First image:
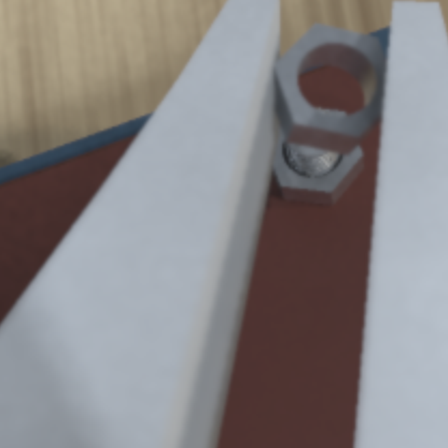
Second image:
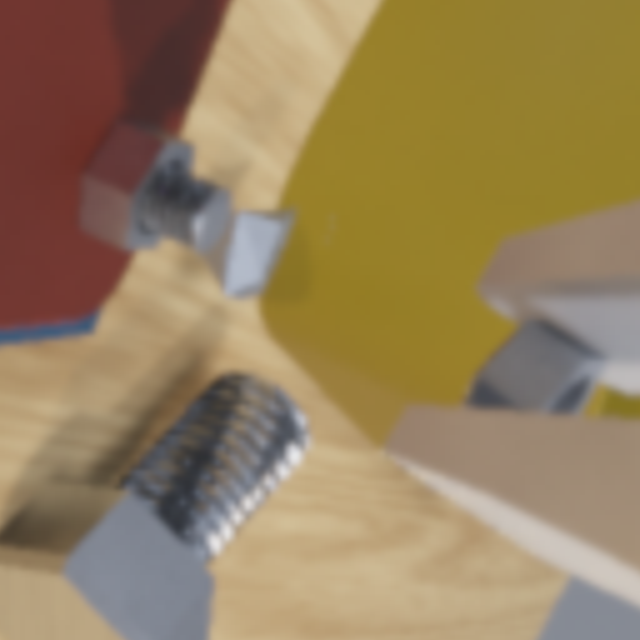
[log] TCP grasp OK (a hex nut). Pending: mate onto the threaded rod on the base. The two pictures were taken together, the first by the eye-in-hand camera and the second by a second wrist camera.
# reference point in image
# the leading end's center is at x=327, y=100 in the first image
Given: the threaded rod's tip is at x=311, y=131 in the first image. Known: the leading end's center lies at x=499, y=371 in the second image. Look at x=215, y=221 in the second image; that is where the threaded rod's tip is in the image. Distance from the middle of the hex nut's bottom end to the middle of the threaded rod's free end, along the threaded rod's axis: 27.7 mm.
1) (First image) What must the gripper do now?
Swing the hex nut's tail end 12° left, pivoting on its leading end. Shift the hex nut 1.9 mm left and 7.8 mm farther from the camera. Then guide it straight on.
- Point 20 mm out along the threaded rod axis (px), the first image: x=301, y=58
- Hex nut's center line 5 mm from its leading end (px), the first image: x=336, y=79
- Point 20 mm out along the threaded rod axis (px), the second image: x=435, y=322
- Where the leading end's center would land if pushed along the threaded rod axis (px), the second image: x=173, y=220
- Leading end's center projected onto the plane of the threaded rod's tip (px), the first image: x=336, y=197
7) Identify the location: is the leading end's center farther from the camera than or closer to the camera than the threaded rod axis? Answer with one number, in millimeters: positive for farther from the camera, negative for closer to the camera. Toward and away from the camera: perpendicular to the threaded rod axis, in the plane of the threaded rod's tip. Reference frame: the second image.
-7.9
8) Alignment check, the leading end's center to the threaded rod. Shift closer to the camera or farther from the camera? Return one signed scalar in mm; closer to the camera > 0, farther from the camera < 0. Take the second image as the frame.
-7.9
